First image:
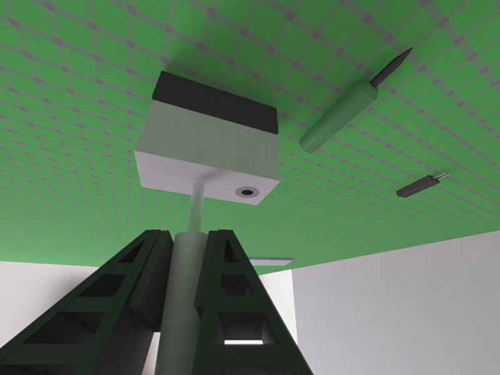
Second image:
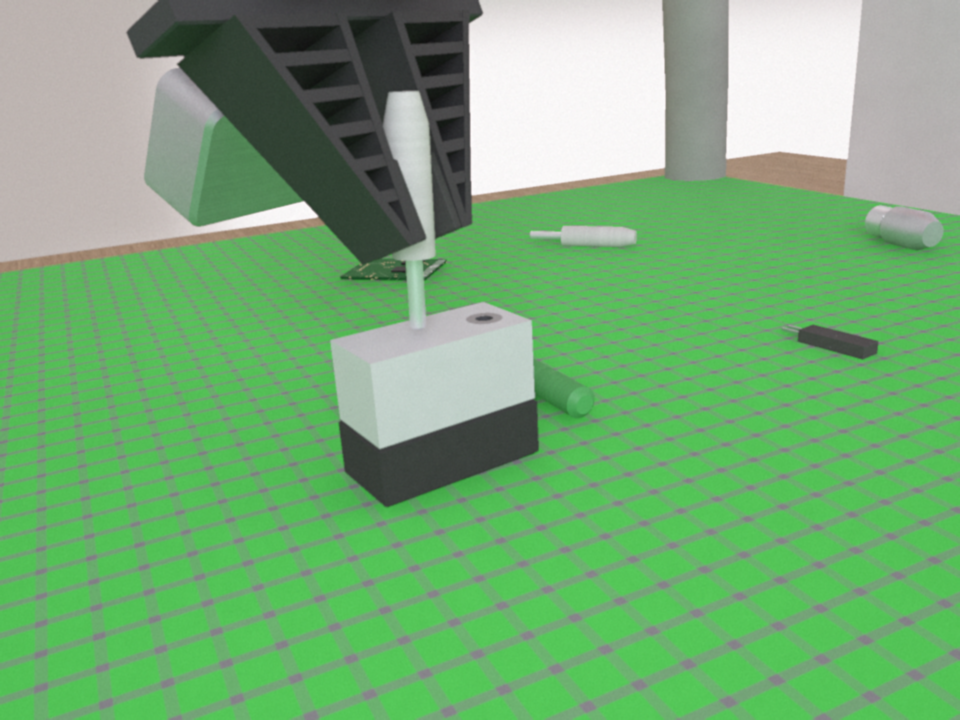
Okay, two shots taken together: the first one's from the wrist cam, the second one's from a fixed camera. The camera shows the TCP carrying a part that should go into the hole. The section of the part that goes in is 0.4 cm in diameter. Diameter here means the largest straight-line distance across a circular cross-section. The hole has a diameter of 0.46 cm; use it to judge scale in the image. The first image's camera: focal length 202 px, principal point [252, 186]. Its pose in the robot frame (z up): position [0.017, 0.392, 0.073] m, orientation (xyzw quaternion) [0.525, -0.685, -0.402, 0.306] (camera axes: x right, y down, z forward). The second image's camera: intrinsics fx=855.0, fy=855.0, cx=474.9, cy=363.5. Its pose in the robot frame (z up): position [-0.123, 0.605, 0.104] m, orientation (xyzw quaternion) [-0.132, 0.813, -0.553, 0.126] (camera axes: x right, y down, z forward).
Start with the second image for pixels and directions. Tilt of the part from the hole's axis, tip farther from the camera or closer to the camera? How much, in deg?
closer, 2°

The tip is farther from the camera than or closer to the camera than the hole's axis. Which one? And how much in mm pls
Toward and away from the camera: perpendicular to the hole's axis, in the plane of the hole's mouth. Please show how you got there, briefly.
The second image: tip at [418, 328], hole at [484, 318]
The first image: tip at [198, 184], hole at [247, 192]
Let g be the gap along the axis, d the offset away from the second image's camera, and s the offset to the right in the second image
s ≈ -16.6 mm
In the second image it looks -1.5 mm out along the axis: 0.95 g + 0.31 d + 0.01 s = -1.5
In the first image it looks -16.5 mm across the axis (right is positive): 0.76 d + 0.65 s = -16.5
Solving: g = 1.0 mm, d = -7.5 mm
Final answer: closer, 7.5 mm

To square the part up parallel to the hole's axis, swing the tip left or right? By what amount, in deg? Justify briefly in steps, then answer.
Tip at [418, 328]
50 mm back along its center line: [405, 116]
If it were straight, that would be at [399, 117]
The difference has a component of 5.3 px right
At about 4.45 px/mm, that's 5.3 / 4.45 = 1.2 mm
Its rear end leans asin(1.2 / 50) = 1° that way, so its tip points left
Final answer: right, 1°
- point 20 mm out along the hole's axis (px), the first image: [246, 246]
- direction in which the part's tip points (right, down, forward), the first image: [-0.04, -0.87, 0.49]
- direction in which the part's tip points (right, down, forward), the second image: [0.04, 0.94, 0.33]
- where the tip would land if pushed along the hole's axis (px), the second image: [418, 332]
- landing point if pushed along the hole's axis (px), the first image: [199, 181]

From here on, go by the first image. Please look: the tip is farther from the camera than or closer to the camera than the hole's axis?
closer

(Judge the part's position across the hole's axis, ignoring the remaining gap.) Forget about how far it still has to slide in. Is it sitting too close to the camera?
Yes

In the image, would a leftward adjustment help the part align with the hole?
No
